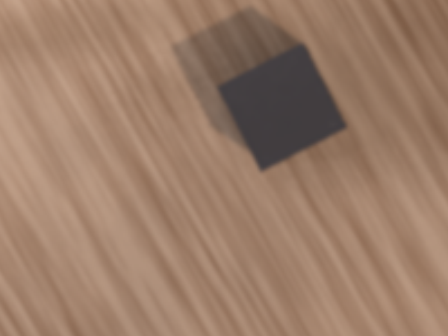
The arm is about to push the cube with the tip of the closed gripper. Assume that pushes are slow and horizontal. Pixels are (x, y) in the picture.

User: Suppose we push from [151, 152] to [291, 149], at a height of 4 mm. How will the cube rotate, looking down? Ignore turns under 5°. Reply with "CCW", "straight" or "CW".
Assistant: CCW
